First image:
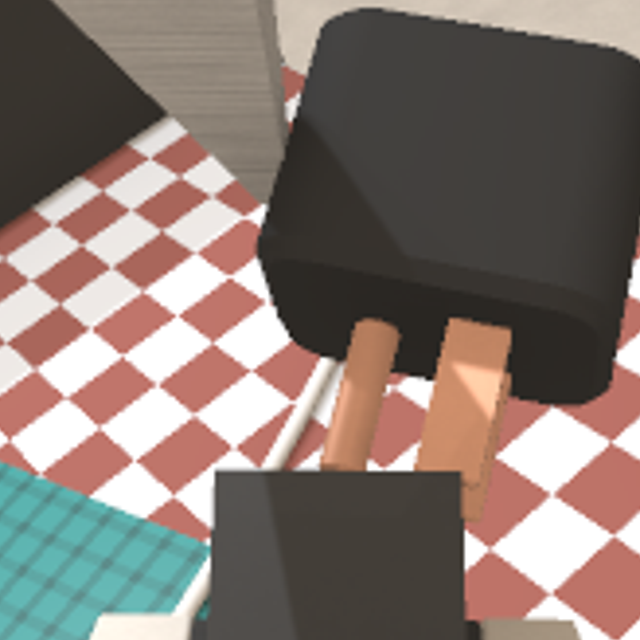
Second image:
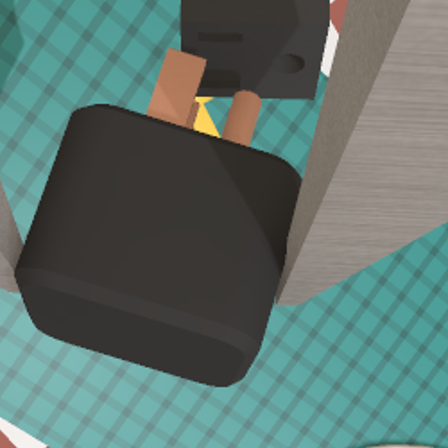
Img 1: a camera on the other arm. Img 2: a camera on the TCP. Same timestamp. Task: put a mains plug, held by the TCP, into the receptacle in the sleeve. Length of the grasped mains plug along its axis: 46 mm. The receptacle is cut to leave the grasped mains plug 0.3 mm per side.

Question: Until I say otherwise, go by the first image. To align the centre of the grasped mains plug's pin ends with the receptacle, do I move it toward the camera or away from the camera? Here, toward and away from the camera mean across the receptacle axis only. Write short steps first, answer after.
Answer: The first image: tip at (397, 488), receptacle at (337, 499)
The second image: tip at (214, 86), receptacle at (251, 63)
Let g be the gap along the axis, d the offset away from the first image's camera, and s the offset to the right in the first image
s ≈ 5.8 mm
In the first image it looks 1.1 mm out along the axis: 0.97 g - 0.26 d = 1.1
In the second image it looks 3.7 mm out along the axis: 0.83 g + 0.56 d - 0.02 s = 3.7
Solving: g = 2.1 mm, d = 3.7 mm
Final answer: Toward
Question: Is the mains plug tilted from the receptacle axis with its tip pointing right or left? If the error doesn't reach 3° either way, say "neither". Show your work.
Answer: Tip at (397, 488)
30 mm back along its center line: (462, 219)
If it were straight, that would be at (395, 212)
The difference has a component of 66.6 px right
At about 9.35 px/mm, that's 66.6 / 9.35 = 7.1 mm
Its back end leans asin(7.1 / 30) = 14° that way, so its tip points left
Final answer: Left
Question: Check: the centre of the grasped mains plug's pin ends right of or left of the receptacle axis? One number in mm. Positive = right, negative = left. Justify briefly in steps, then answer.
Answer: Tip at (397, 488), receptacle at (337, 499)
Gap along the axis ≈ 2.1 mm
Pushed straight in, it lands at (397, 509)
Its miss has a component of 59.2 px right
Scale that way ≈ 10.24 px/mm
Offset = 59.2 / 10.24 = 5.8 mm
Final answer: 5.8
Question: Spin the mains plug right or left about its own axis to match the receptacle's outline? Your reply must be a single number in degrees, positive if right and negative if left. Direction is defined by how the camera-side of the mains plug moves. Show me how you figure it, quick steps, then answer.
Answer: Across its tip, its midline runs from (317, 470) to (478, 506)
Matched to the receptacle, that would run from (317, 468) to (477, 508)
So it's rolled about 6° left
Final answer: 6
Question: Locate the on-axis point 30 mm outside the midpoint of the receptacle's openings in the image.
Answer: (341, 215)
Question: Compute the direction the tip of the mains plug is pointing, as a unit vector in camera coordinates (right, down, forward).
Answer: [-0.25, 0.88, -0.40]
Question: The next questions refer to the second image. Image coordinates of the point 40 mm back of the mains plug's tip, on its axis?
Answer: (144, 307)
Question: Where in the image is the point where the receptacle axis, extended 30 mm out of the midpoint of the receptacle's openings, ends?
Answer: (245, 236)
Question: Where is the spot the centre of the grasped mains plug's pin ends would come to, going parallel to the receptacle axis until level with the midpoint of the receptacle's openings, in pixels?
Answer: (215, 75)
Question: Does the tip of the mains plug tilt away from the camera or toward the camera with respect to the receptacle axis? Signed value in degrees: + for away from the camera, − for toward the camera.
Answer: 1
